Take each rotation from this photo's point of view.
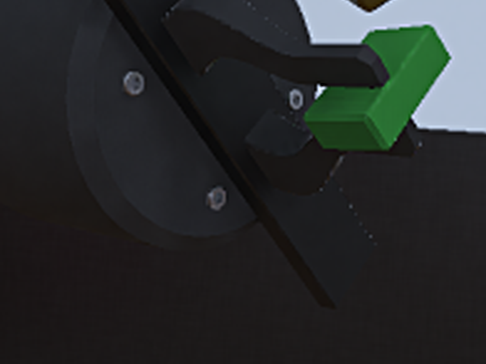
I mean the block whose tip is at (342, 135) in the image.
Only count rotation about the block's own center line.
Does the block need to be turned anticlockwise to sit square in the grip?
no
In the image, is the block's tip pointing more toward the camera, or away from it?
toward
